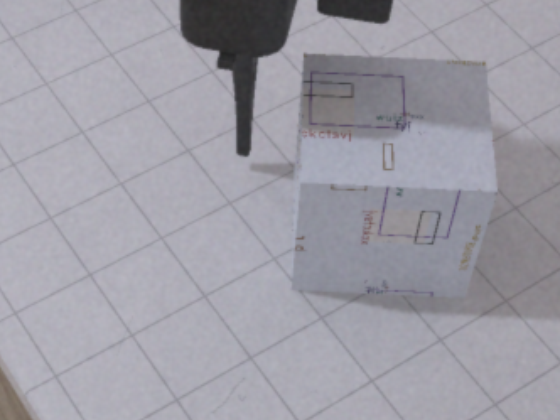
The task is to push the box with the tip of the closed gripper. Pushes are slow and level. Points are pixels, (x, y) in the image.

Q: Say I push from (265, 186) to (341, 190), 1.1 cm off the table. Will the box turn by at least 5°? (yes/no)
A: yes

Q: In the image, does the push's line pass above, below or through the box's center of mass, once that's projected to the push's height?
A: Above it

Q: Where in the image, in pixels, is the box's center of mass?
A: (386, 178)
